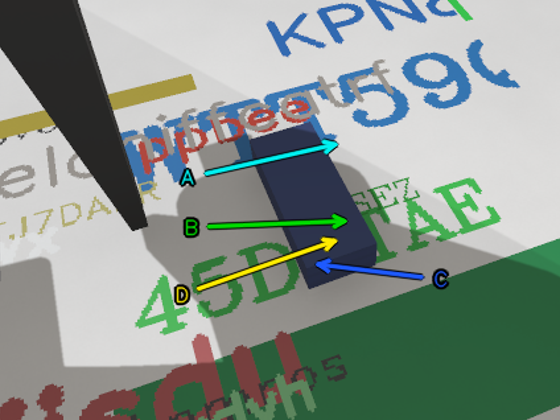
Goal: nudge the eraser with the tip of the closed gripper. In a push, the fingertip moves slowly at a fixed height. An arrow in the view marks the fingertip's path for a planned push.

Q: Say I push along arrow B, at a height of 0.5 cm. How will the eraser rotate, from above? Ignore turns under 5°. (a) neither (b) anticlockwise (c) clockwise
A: b
